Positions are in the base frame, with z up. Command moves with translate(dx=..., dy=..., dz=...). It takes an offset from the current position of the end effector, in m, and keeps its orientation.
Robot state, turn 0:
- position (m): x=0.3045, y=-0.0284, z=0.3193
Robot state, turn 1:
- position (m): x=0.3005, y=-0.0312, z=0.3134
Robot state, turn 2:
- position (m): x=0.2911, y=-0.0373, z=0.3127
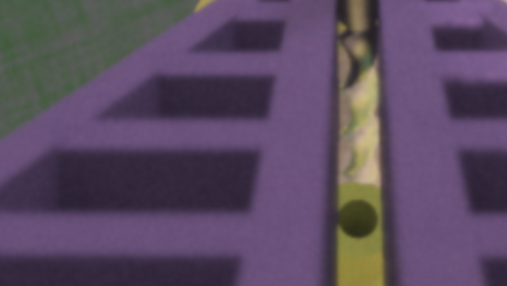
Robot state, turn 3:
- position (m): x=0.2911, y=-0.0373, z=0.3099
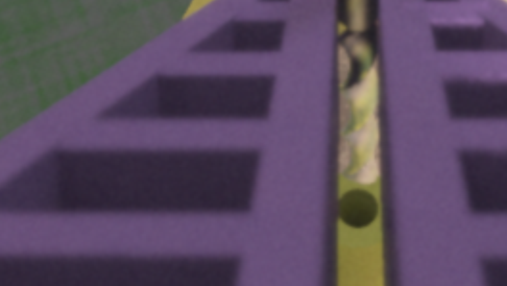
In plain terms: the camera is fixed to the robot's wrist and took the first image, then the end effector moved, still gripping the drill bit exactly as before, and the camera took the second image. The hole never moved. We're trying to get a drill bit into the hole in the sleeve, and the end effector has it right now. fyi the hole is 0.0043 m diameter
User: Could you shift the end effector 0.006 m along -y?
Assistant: translate(dx=0.0000, dy=-0.0060, dz=0.0000)
